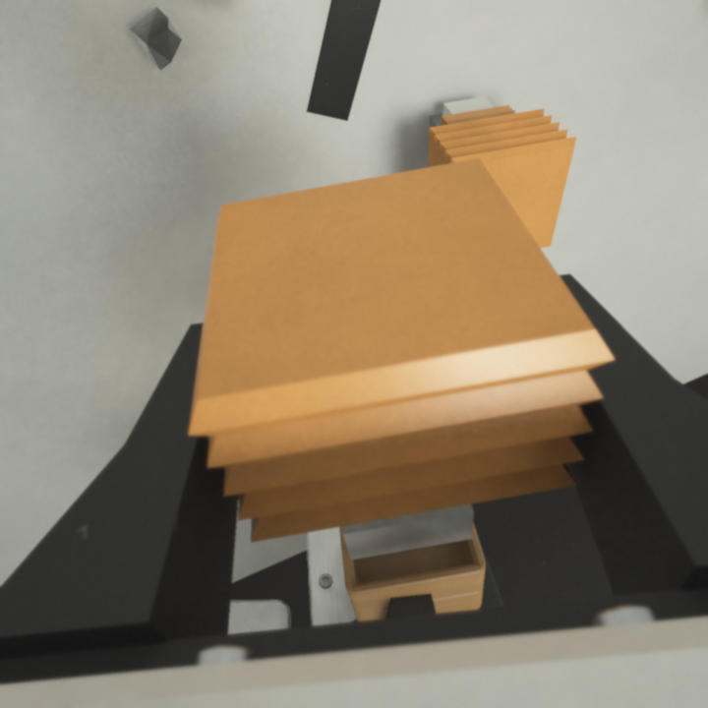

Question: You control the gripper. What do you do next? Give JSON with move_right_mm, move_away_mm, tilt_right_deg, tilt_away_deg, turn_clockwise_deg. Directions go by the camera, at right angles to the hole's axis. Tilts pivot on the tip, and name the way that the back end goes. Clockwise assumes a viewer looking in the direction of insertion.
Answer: {"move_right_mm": 0.1, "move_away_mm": 0.0, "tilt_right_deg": 0, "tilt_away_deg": 0, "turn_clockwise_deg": 0}
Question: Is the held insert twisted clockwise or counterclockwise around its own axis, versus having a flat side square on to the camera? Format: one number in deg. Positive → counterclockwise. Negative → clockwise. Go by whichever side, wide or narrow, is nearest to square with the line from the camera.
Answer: +4
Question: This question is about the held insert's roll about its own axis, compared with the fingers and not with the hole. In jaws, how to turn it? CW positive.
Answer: +4°
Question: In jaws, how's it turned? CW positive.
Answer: -4°
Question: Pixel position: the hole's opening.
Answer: [403, 517]
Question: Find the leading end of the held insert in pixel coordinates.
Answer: [400, 498]
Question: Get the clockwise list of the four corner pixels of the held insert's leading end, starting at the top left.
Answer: [342, 462], [441, 445], [468, 539], [354, 559]
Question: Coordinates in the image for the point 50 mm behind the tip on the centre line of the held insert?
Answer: [379, 340]
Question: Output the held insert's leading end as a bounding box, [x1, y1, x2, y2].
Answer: [342, 445, 468, 559]
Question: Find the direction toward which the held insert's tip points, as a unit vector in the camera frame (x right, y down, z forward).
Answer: [0.13, 0.70, 0.70]
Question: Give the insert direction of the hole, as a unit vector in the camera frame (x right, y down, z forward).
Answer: [0.13, 0.70, 0.70]
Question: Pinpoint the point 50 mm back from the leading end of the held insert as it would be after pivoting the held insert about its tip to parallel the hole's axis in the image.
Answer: [380, 340]
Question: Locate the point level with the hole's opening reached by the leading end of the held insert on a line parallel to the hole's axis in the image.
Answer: [403, 517]
